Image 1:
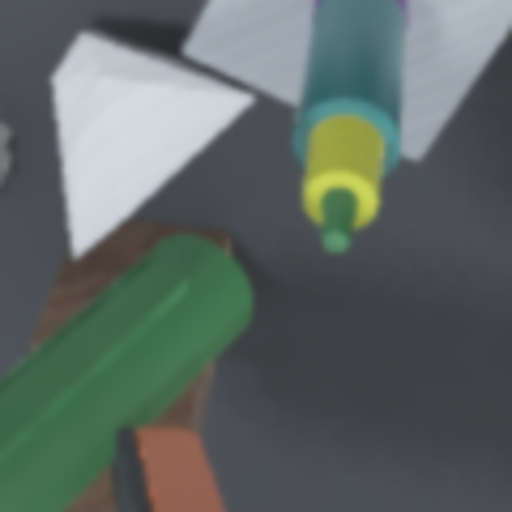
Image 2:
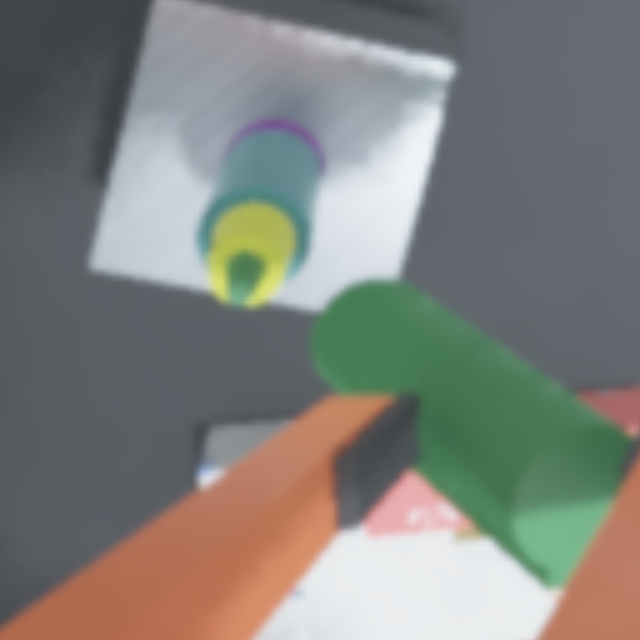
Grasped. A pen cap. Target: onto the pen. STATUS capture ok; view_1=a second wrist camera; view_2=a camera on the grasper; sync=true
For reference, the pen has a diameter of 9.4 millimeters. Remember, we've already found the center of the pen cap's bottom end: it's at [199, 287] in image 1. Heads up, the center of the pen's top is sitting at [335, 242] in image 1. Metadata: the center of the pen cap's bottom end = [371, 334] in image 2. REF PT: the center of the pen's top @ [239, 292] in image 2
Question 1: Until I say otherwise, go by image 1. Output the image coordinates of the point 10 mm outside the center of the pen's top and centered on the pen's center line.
[330, 292]

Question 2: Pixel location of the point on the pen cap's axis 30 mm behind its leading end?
[50, 425]

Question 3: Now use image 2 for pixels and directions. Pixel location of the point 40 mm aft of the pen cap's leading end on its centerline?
[541, 464]

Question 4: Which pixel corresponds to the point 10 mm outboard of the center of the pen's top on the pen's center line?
[232, 319]

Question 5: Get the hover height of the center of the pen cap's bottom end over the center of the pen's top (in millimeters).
15.8 mm

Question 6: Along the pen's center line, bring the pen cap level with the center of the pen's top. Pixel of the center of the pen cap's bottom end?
[372, 292]

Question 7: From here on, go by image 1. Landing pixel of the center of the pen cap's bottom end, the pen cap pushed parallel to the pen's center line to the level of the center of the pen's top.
[217, 209]

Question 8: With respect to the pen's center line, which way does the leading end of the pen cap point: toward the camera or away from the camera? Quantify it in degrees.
away, 2 deg

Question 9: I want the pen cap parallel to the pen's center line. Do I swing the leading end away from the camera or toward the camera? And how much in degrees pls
toward, 2 deg

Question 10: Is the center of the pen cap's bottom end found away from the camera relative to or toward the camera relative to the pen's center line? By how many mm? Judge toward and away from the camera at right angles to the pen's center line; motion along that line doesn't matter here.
toward, 1.6 mm

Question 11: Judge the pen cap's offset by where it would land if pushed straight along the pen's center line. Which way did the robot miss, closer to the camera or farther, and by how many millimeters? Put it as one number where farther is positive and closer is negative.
-1.6 mm

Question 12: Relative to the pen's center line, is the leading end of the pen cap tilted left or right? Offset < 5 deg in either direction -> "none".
right

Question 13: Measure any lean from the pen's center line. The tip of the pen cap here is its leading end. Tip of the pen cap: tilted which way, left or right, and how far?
21° to the right

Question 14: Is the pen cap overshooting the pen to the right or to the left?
left

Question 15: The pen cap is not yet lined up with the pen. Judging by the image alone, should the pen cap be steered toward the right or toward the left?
Toward the right
